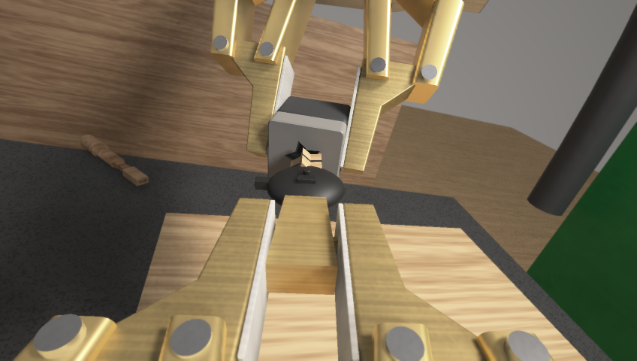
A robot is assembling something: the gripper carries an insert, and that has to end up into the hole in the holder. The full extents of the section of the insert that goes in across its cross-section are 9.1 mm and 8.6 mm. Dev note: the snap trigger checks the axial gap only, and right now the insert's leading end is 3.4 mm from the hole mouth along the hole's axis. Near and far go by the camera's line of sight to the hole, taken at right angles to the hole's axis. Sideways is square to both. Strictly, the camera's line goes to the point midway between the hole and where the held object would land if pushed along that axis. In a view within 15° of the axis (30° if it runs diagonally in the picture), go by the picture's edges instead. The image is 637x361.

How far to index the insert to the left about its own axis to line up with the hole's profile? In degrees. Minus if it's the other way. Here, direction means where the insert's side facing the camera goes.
-2
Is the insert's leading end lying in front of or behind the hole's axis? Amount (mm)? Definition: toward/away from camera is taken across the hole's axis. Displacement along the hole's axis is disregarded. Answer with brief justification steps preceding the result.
Leading end at (307, 161), hole at (303, 158)
Gap along the axis ≈ 3.4 mm
Pushed straight in, it lands at (309, 155)
Its miss has a component of 5.3 px toward the viewer
Scale that way ≈ 2.85 px/mm
Offset = 5.3 / 2.85 = 1.9 mm
So: In front, 1.9 mm
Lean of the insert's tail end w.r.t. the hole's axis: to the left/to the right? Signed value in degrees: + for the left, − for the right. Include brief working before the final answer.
Leading end at (307, 161)
30 mm back along its center line: (303, 232)
If it were straight, that would be at (278, 228)
The difference has a component of 24.1 px to the right
At about 4.71 px/mm, that's 24.1 / 4.71 = 5.1 mm
Its tail end leans asin(5.1 / 30) = 10° that way, so its leading end points to the left
So: -10
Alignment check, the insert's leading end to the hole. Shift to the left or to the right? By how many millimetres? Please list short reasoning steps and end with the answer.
Leading end at (307, 161), hole at (303, 158)
Gap along the axis ≈ 3.4 mm
Pushed straight in, it lands at (309, 155)
Its miss has a component of 5.0 px to the right
Scale that way ≈ 3.32 px/mm
Offset = 5.0 / 3.32 = 1.5 mm
So: Left, 1.5 mm
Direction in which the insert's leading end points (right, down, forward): [0.00, -0.56, 0.83]
